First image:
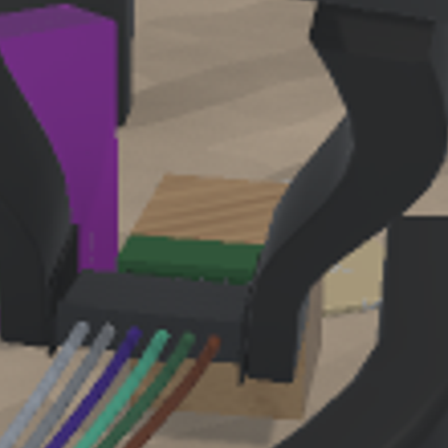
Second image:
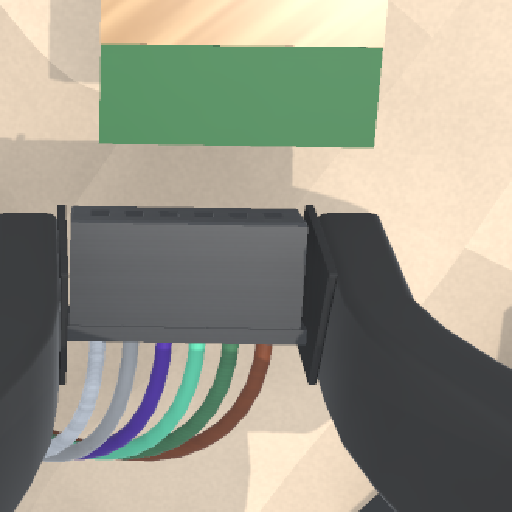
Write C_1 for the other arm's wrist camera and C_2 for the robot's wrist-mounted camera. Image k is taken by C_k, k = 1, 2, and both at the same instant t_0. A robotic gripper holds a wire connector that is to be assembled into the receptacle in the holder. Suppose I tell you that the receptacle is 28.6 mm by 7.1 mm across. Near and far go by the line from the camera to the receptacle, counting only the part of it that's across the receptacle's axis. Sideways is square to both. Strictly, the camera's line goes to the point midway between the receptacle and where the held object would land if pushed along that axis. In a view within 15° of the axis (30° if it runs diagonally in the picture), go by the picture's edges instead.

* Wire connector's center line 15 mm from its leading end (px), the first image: (149, 333)
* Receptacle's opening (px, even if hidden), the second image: (231, 136)
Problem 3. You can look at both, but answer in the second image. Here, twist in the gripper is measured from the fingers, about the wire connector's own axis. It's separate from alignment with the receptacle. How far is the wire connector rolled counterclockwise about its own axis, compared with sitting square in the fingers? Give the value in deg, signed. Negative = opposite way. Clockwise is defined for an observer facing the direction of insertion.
+3
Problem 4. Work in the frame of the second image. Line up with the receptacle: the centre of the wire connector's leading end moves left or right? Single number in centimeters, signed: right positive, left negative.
+0.5
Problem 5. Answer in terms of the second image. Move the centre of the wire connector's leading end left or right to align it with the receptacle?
Right
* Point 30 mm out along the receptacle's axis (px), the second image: (219, 362)
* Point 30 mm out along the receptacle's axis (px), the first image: (174, 371)
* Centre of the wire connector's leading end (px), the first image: (167, 295)
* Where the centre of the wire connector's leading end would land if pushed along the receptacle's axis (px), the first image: (177, 274)
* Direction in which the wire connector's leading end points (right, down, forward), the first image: [0.01, -0.37, 0.93]
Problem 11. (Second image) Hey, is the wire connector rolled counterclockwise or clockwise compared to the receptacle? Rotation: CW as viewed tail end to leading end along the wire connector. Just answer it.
Clockwise
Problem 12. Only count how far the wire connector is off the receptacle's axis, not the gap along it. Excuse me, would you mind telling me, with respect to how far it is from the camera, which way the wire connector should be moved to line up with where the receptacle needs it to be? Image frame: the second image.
Farther from the camera
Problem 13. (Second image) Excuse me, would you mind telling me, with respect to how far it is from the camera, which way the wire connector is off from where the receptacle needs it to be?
Too near the camera
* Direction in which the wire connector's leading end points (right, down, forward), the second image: [0.00, -0.95, -0.30]
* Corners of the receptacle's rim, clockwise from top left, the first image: (125, 269), (291, 282), (289, 319), (125, 306)
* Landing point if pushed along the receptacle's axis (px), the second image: (189, 141)
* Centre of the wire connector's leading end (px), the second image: (186, 214)
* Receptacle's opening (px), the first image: (208, 294)
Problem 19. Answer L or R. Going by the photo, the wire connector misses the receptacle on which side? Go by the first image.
L
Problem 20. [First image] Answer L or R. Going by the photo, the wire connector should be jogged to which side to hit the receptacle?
R
